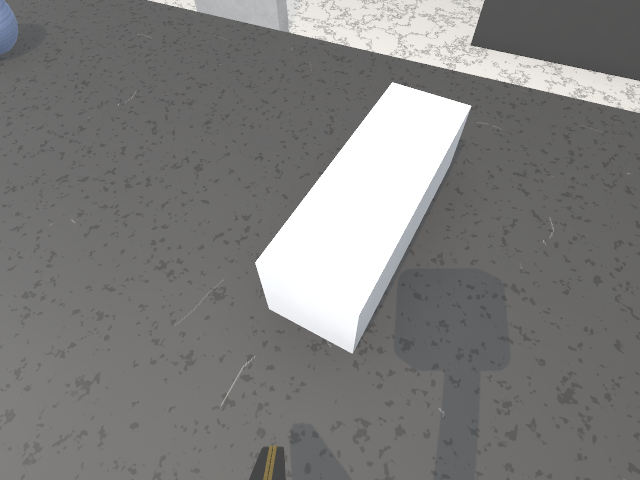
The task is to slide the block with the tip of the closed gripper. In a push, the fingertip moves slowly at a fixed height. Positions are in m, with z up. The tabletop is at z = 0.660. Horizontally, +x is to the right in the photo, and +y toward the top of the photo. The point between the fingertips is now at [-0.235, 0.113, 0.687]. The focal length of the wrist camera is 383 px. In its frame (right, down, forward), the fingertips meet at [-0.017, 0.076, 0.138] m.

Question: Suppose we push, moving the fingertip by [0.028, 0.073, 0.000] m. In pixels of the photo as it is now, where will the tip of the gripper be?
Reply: [344, 274]

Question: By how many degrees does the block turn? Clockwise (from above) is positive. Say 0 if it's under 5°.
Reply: 0

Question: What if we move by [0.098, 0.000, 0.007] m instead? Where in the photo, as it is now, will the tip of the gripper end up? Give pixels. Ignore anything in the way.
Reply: [556, 449]

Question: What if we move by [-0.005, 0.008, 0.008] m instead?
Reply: [259, 424]

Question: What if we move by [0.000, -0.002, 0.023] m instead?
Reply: [264, 450]

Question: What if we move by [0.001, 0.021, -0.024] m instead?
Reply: [285, 404]

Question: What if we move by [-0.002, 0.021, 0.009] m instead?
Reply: [269, 383]

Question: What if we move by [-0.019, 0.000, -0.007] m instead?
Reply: [226, 454]
